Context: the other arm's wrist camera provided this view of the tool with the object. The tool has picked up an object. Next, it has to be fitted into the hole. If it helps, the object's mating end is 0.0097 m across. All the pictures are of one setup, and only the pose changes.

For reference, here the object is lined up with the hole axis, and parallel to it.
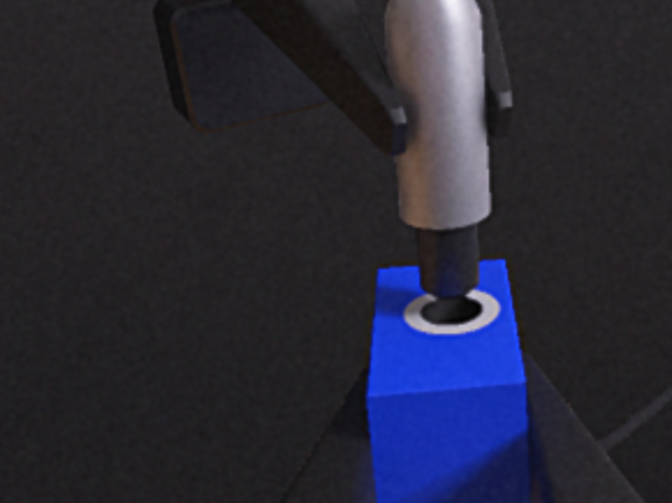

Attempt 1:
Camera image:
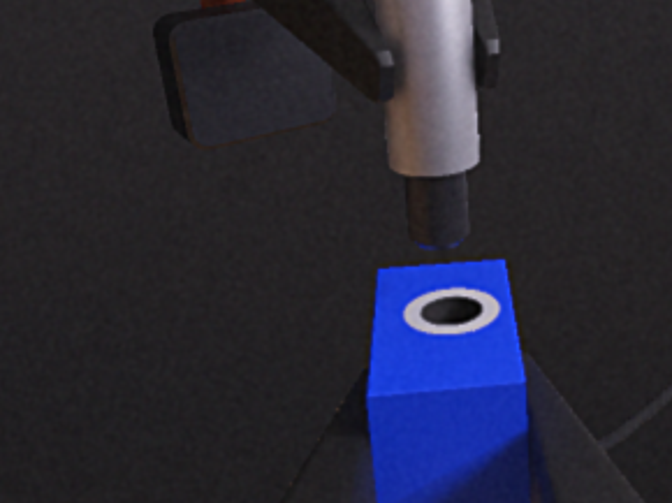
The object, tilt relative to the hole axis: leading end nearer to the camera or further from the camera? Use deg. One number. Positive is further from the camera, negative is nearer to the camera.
0
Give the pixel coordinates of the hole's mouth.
(451, 310)

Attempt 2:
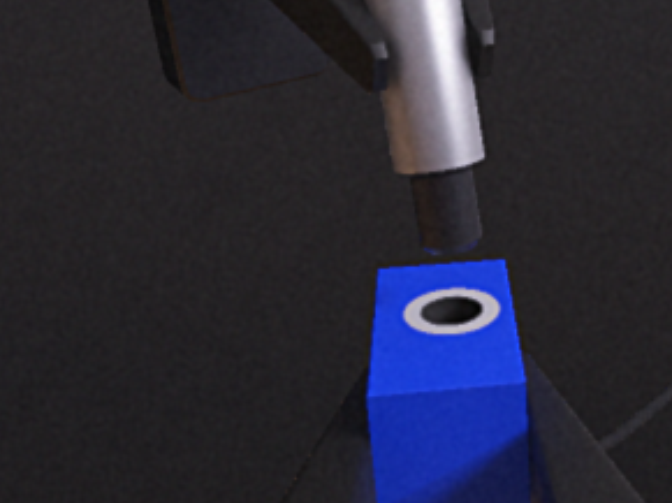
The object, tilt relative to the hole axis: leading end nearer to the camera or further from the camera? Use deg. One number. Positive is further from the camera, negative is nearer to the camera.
-10
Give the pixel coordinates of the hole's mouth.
(451, 310)

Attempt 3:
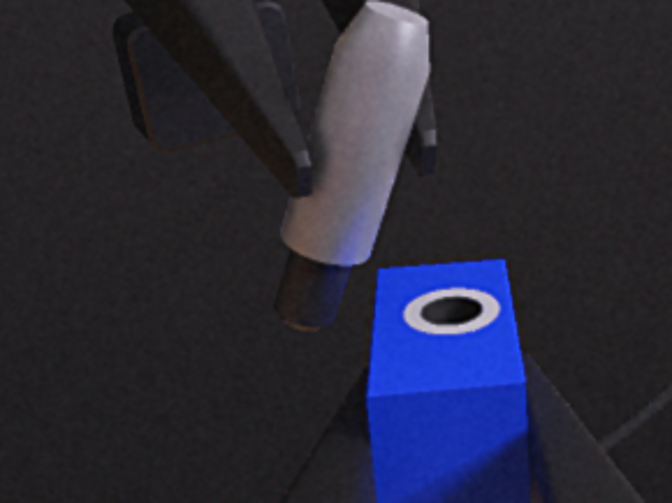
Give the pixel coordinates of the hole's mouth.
(451, 310)

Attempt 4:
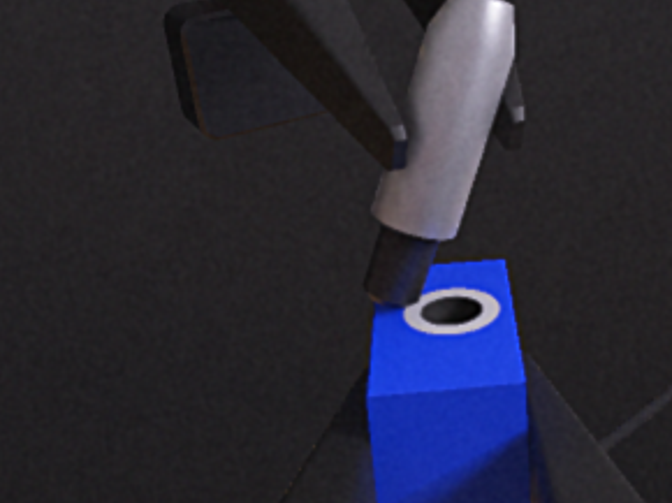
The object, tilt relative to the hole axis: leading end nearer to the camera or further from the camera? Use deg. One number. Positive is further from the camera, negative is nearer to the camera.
-5
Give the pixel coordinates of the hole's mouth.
(451, 310)

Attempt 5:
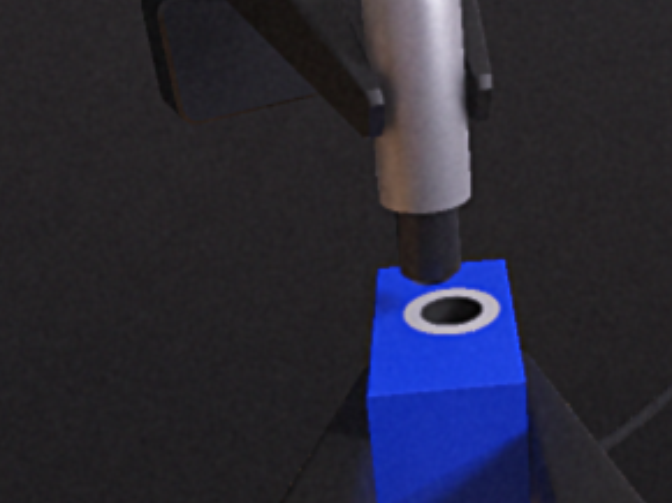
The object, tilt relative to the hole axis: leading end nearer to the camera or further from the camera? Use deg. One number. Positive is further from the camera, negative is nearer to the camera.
0
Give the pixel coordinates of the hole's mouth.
(451, 310)

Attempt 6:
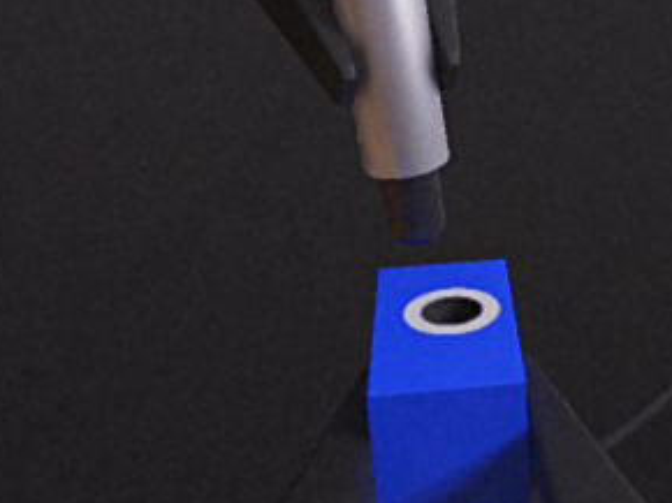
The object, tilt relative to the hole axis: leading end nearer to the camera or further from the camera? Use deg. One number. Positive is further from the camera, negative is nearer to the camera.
2
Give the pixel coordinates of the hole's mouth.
(451, 310)
